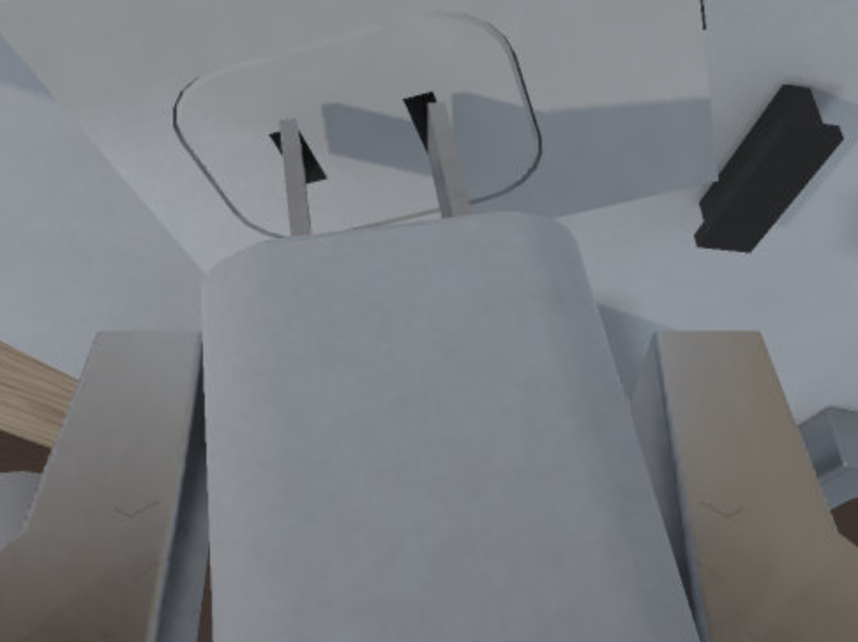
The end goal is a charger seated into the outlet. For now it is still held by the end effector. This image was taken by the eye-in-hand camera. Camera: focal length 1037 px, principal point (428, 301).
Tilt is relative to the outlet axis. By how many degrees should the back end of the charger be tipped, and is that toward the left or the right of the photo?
5°, toward the left.
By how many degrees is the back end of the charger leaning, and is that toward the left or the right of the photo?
5°, toward the right.
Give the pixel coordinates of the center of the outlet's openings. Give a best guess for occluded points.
(363, 140)
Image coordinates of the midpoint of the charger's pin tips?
(364, 134)
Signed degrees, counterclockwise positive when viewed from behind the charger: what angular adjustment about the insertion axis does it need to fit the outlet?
+17
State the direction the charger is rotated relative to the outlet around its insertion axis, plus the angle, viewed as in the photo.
clockwise, 17°
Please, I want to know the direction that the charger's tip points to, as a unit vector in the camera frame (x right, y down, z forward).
[-0.15, -0.80, 0.57]
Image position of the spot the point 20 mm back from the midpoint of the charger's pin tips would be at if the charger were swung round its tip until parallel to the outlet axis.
(371, 326)
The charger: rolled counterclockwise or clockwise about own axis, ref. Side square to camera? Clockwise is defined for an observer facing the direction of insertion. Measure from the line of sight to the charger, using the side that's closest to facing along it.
clockwise
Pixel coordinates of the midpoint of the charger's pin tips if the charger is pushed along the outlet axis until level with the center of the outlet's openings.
(363, 114)
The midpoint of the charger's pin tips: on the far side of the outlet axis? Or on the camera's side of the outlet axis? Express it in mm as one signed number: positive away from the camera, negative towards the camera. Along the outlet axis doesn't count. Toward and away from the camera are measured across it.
-3.4
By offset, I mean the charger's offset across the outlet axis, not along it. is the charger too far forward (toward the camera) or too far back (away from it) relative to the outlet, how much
too far forward, 3.4 mm
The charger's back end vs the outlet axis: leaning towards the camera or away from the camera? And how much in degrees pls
2° towards
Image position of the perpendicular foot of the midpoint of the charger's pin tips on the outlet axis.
(364, 160)
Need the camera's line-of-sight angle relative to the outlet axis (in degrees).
47
